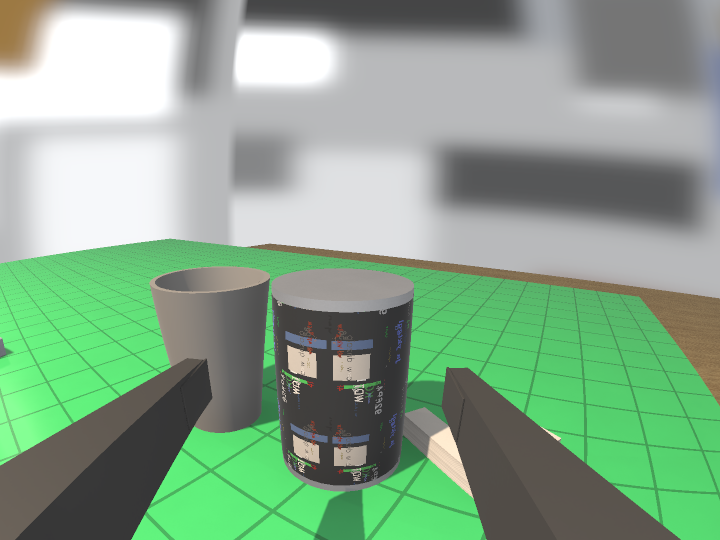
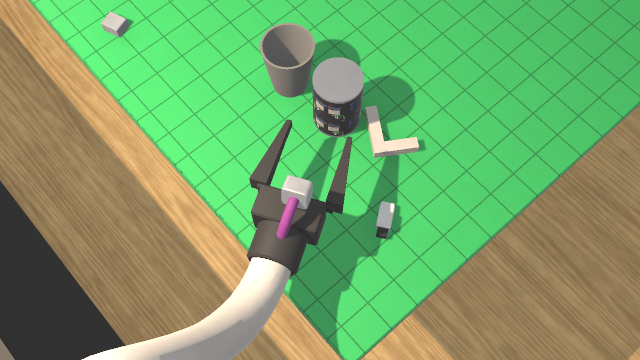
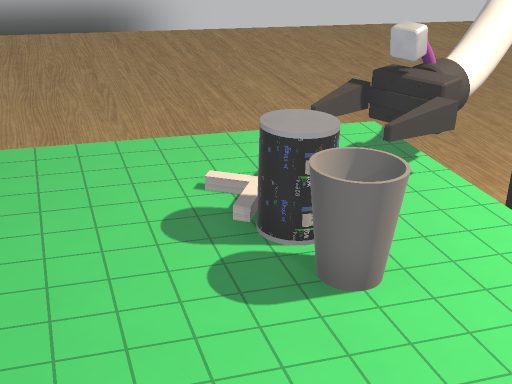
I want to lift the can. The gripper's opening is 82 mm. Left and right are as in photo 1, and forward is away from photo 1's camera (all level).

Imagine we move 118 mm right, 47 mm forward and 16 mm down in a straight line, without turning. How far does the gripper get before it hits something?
All the way
